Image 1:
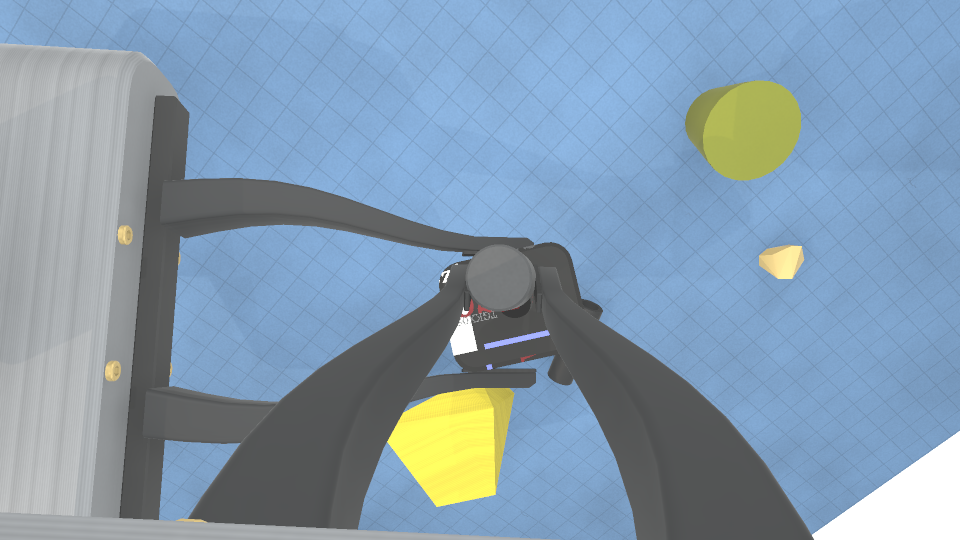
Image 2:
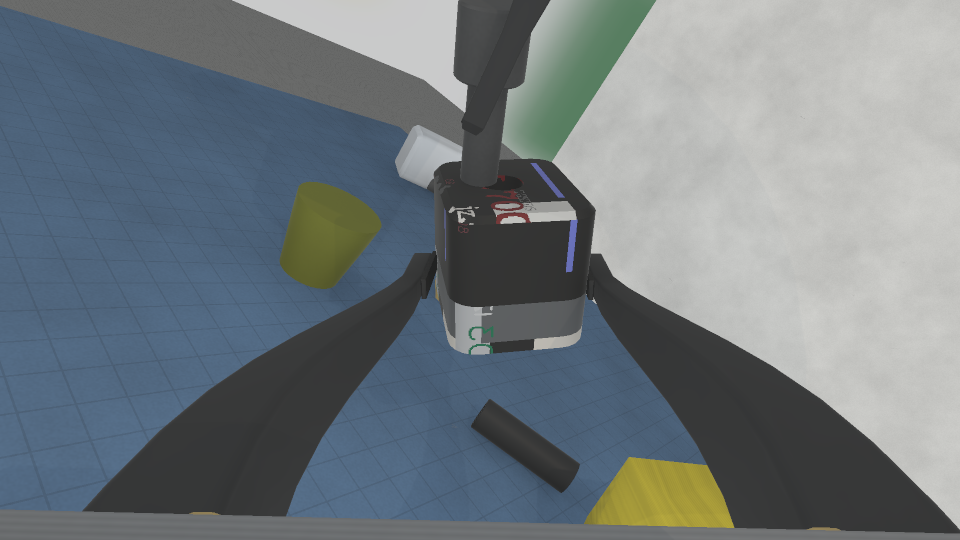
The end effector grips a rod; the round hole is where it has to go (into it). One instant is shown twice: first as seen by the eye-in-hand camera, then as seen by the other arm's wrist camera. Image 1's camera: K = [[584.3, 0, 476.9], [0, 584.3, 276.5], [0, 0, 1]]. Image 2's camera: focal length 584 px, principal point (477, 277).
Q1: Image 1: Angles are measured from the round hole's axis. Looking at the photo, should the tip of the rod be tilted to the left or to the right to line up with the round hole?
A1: To the left.
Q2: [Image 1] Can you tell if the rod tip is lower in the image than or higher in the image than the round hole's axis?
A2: Higher
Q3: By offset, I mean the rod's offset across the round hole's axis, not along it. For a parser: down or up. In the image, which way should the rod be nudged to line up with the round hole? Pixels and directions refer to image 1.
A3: down
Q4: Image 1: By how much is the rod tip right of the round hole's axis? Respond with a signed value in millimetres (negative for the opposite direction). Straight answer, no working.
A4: 0
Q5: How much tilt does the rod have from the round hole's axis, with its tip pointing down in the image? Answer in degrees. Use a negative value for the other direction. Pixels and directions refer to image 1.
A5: -5
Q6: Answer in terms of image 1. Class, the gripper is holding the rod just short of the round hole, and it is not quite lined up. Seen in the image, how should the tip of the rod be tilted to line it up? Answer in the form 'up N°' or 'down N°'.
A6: down 5°
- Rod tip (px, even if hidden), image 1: (515, 281)
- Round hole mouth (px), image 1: (514, 299)
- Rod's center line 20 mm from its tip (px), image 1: (506, 279)
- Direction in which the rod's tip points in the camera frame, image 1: [0.16, 0.03, 0.99]
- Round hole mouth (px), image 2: (501, 182)
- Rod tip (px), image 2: (478, 178)
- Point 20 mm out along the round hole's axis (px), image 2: (504, 85)
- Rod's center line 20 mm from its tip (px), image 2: (488, 84)
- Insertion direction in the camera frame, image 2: [-0.02, 0.88, 0.48]
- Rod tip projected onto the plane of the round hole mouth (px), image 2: (478, 181)
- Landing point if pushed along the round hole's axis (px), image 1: (515, 281)
